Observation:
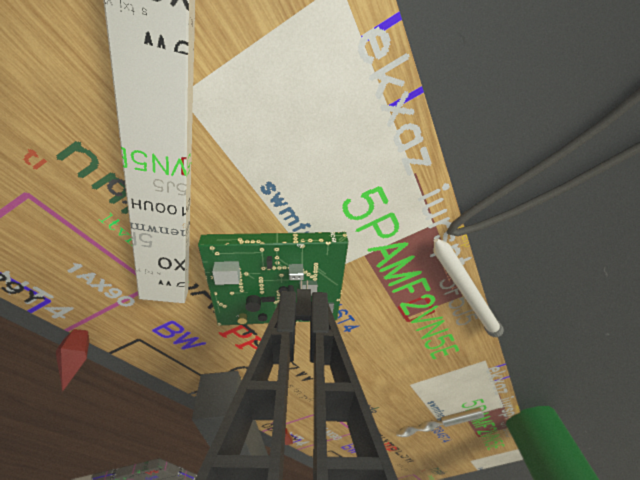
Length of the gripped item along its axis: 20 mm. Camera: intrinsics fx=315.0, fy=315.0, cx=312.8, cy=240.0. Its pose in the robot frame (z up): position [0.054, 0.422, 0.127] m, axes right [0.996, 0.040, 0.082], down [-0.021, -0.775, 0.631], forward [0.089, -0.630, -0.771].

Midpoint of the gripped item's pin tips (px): (304, 281)
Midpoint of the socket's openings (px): (296, 277)
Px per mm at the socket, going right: 2.2
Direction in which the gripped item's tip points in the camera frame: [0.00, -0.63, 0.78]
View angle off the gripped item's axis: 46 degrees
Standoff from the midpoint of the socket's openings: 4.4 mm
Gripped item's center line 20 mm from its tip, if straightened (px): (307, 317)
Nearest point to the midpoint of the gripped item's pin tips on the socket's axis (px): (296, 284)
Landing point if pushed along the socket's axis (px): (303, 274)
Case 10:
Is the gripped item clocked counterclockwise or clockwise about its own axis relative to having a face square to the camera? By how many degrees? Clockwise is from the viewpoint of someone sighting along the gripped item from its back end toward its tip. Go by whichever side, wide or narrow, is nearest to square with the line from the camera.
Can't tell exactly from this view: probably between 5 degrees clockwise and 39 degrees counterclockwise. A closer look or another angle would help.
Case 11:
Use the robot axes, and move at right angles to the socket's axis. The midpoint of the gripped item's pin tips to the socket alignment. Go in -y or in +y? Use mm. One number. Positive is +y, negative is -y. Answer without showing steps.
-2.0
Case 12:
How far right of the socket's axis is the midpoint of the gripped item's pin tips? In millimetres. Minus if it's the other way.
+3.4
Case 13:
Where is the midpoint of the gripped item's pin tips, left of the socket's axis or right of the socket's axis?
Right
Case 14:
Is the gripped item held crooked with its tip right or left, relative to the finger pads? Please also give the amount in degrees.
0 degrees
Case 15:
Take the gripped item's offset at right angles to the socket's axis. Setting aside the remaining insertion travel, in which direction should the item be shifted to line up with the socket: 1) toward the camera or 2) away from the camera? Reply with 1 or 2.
2
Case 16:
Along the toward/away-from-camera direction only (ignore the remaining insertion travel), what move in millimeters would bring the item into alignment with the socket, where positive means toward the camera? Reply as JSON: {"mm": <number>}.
{"mm": -1.7}
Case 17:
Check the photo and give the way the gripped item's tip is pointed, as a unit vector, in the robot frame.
[0.08, 0.00, -1.00]
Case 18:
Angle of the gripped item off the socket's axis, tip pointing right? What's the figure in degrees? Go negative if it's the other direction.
+5
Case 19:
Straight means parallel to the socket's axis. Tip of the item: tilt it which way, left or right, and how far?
5° to the left
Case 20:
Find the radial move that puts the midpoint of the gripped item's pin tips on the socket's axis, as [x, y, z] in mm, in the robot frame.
[-3.3, -2.0, 0.0]
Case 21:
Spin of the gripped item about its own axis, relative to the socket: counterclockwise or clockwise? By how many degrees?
Hard to tell from this view: somewhere between 7 degrees clockwise and 36 degrees counterclockwise. A closer look or another angle would help.
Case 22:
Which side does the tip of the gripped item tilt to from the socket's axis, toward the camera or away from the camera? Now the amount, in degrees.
0 degrees
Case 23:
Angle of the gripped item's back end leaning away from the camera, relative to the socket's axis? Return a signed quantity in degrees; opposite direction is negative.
0
